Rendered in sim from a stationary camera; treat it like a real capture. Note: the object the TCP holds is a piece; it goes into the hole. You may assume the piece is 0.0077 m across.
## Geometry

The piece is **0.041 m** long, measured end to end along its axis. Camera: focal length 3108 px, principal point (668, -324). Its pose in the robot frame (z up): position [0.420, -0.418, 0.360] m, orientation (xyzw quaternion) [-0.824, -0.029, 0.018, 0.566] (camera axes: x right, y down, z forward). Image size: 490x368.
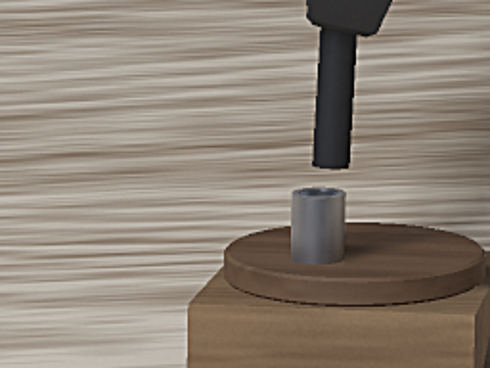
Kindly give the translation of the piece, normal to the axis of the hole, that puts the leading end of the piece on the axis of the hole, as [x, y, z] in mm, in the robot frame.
[-2.3, -0.4, 0.1]

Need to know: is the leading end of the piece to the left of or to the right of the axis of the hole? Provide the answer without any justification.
right

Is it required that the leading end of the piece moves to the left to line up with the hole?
yes

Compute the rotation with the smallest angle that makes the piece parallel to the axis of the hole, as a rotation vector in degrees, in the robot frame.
[3, -2, 1]

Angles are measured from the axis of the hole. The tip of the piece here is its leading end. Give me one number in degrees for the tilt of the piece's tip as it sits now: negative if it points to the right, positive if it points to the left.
+2°

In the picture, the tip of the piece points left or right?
left

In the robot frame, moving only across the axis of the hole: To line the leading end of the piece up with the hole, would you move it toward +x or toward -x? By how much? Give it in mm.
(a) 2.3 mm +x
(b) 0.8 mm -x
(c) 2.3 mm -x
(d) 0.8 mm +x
c
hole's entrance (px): (318, 192)
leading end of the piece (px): (330, 166)
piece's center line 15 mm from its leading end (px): (335, 93)
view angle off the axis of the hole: 78°
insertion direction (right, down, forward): [-0.02, 1.00, 0.03]
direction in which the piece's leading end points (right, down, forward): [-0.06, 1.00, -0.02]
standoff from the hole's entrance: 5.4 mm
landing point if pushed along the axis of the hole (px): (330, 192)
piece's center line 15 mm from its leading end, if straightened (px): (332, 93)
